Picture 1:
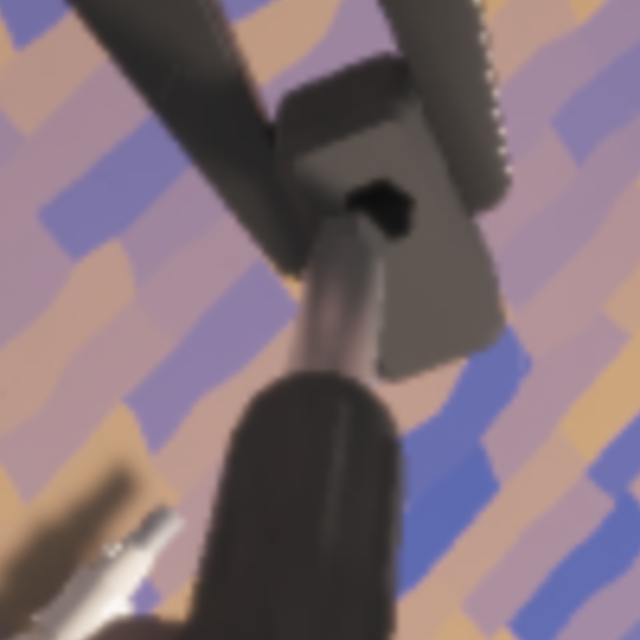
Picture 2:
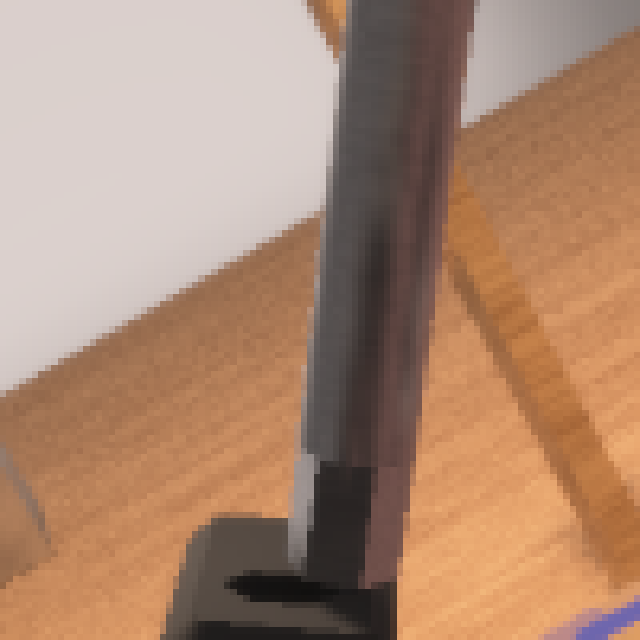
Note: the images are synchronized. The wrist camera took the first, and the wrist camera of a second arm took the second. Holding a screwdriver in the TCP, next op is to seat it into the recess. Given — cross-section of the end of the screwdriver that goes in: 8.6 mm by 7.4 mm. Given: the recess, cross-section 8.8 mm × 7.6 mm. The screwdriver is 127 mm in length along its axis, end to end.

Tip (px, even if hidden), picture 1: (349, 245)
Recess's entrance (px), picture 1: (378, 213)
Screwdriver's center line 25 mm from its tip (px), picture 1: (337, 324)
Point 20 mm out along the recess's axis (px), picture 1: (385, 292)
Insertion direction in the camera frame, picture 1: [0.02, -0.52, 0.85]
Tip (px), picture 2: (341, 573)
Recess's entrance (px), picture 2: (281, 587)
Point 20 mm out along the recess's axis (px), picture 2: (303, 316)
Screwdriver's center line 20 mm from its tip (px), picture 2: (373, 312)
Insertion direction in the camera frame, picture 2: [-0.08, 0.95, 0.30]
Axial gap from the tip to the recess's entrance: 1.0 mm
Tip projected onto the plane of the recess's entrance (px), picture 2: (340, 585)
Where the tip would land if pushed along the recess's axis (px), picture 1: (349, 241)

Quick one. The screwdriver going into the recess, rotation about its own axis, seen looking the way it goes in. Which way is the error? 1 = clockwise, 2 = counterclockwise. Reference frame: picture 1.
1

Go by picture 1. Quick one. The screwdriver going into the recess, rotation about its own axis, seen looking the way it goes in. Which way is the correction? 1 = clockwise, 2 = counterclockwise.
2

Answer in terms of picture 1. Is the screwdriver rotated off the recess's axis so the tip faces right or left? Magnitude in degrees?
4° right

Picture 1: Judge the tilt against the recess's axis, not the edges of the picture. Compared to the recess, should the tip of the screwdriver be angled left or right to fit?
Left.

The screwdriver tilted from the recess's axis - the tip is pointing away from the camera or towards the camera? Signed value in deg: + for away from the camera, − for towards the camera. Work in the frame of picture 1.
+6

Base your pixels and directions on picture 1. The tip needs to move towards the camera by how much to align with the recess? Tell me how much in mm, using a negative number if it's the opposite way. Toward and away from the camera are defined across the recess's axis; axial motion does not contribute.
+3.1

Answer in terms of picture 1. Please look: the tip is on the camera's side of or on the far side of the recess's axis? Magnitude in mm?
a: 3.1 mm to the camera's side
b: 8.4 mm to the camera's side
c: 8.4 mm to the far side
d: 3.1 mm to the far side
d

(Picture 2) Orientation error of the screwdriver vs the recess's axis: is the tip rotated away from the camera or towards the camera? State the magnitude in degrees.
7° away

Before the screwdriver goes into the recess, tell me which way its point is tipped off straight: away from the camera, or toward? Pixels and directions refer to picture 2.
Away
